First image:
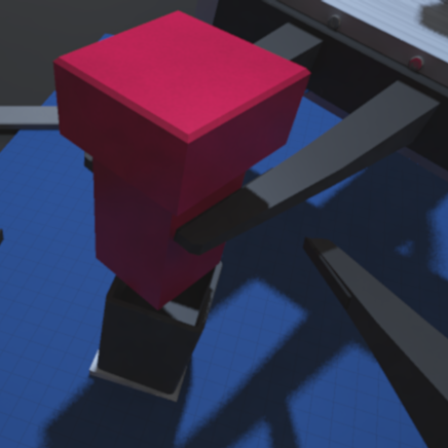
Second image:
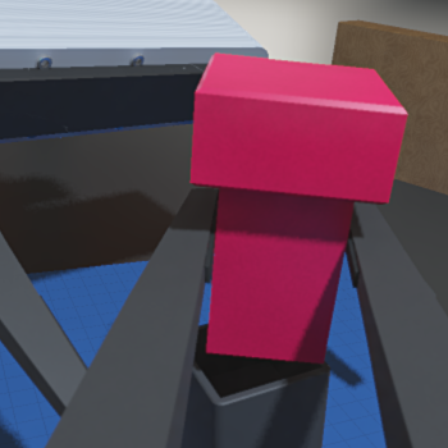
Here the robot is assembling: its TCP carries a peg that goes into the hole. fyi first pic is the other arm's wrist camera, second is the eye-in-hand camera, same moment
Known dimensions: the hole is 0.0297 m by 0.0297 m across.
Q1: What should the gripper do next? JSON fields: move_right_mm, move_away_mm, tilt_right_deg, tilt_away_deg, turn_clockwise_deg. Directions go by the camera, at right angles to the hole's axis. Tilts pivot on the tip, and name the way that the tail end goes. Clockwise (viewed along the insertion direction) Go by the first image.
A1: {"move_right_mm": 4.8, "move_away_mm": -1.0, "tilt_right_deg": 5, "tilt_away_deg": 0, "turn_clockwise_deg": -28}

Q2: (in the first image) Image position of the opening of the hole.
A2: [166, 279]

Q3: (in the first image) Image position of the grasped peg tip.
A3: [157, 260]

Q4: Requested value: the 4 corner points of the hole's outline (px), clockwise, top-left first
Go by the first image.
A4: [139, 237], [217, 263], [197, 327], [111, 297]

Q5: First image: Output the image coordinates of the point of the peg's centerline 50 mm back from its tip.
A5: [174, 124]

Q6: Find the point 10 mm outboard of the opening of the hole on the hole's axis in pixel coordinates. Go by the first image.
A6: [172, 260]

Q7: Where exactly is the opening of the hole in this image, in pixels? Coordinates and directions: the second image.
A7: [247, 350]

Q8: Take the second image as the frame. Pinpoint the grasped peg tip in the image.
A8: [265, 326]

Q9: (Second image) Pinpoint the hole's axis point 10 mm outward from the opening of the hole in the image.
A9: [248, 320]

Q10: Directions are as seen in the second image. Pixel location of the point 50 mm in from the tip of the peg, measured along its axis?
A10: [289, 144]

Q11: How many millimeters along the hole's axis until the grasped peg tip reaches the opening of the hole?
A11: 6.9 mm

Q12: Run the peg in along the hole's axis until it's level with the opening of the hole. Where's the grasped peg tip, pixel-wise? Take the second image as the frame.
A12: [264, 347]

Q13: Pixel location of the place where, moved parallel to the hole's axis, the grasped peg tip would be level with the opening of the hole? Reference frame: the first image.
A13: [154, 273]

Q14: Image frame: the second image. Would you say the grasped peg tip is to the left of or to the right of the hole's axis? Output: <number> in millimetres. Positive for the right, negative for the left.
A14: 4.6

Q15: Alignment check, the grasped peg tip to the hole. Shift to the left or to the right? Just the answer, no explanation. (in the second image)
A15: left

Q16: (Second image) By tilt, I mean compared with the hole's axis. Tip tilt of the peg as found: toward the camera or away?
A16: As found, the tip is tilted 2° toward the camera.

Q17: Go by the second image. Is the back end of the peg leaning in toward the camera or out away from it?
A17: away
